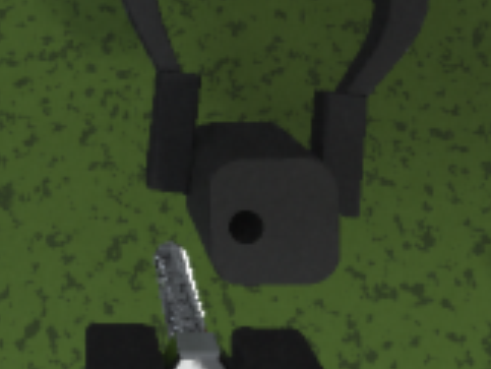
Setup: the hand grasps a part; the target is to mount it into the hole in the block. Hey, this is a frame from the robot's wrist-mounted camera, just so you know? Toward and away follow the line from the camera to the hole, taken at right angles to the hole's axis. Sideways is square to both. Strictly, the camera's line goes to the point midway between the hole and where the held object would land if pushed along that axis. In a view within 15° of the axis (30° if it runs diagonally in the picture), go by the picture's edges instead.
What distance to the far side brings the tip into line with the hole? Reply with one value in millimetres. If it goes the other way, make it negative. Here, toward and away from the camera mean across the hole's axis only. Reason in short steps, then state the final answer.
Tip at (169, 257), hole at (246, 227)
Gap along the axis ≈ 21.5 mm
Pushed straight in, it lands at (157, 219)
Its miss has a component of 43.9 px to the near side
Scale that way ≈ 4.81 px/mm
Offset = 43.9 / 4.81 = 9.1 mm
Answer: 9.1
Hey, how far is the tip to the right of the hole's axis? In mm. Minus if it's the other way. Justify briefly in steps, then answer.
Tip at (169, 257), hole at (246, 227)
Gap along the axis ≈ 21.5 mm
Pushed straight in, it lands at (157, 219)
Its miss has a component of 76.3 px left
Scale that way ≈ 4.77 px/mm
Offset = 76.3 / 4.77 = 16.0 mm
Answer: -16.0
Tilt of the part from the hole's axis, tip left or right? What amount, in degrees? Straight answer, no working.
right, 2°
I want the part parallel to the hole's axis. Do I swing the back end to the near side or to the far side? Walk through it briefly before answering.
If it were straight, the part would be seen about 21° from end-on
It's seen about 25° from end-on
Its back end leans 25 - 21 = 4° to the far side, so its tip points to the near side
Answer: near side
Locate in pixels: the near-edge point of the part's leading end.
(162, 242)
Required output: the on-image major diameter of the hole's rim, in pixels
35 px
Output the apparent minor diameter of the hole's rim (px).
34 px
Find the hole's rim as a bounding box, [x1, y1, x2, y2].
[228, 210, 263, 244]
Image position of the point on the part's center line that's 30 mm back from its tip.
(191, 348)
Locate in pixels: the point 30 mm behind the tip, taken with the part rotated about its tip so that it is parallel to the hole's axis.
(193, 333)
